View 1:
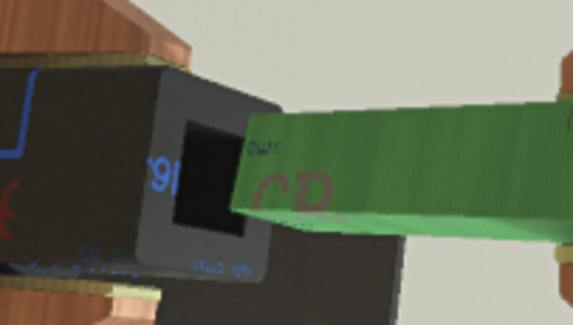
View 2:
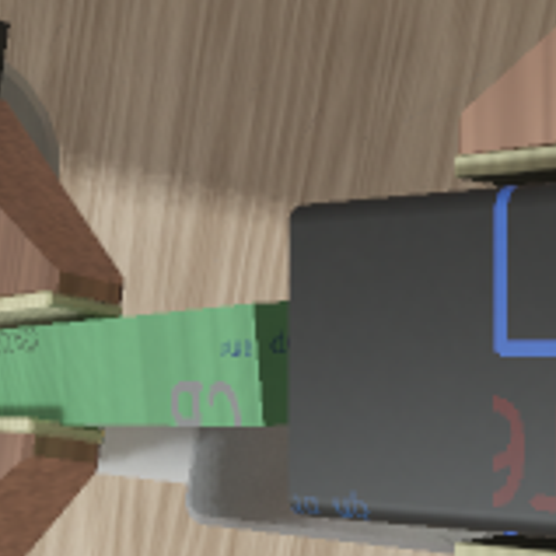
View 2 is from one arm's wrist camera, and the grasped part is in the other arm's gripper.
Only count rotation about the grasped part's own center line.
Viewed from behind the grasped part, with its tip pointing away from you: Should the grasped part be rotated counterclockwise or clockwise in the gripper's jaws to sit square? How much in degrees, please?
counterclockwise, 14 degrees

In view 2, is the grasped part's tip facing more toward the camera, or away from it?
toward

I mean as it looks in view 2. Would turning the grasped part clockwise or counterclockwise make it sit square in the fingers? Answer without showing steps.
clockwise
